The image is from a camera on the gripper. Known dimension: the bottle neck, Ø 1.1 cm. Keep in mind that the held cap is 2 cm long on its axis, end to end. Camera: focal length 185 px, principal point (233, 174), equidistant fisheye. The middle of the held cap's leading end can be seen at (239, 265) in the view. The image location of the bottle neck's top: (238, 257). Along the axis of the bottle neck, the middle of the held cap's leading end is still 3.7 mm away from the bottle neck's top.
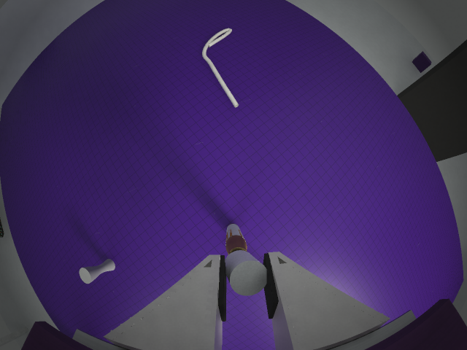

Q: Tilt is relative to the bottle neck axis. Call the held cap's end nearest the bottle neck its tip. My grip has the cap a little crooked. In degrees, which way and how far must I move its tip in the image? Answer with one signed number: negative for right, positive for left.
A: -8.3°

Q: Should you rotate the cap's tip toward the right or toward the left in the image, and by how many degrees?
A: Toward the right, 8.3°

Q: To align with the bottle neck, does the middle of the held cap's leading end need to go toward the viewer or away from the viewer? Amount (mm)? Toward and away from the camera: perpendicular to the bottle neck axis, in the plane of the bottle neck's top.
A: toward, 3.2 mm

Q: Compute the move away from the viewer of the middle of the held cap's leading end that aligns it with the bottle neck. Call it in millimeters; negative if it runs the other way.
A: -3.2

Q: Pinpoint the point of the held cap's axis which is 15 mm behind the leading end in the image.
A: (246, 274)

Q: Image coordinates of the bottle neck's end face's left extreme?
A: (228, 259)

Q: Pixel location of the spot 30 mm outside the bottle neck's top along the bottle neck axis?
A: (242, 278)

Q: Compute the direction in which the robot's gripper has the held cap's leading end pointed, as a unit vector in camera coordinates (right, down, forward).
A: [-0.17, 0.18, 0.97]

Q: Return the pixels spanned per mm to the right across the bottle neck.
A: 1.9

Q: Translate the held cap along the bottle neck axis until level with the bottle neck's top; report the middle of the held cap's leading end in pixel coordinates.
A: (239, 262)

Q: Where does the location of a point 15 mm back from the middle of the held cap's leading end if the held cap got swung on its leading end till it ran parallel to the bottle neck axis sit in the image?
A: (241, 275)
